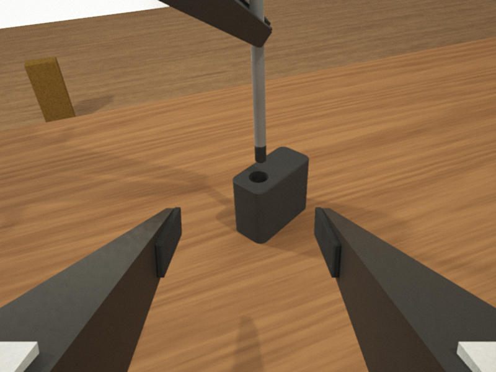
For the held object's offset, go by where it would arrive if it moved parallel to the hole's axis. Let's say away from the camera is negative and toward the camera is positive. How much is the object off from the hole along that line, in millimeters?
-3.5 mm

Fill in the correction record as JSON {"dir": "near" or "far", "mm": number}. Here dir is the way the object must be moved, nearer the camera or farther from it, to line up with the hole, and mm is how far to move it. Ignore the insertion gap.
{"dir": "near", "mm": 3.5}

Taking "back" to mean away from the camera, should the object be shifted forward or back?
forward

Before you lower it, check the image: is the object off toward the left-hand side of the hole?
No

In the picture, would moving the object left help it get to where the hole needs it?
Yes

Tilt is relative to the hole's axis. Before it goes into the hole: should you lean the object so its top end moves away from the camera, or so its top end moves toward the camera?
toward

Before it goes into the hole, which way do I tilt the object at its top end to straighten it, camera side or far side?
Camera side
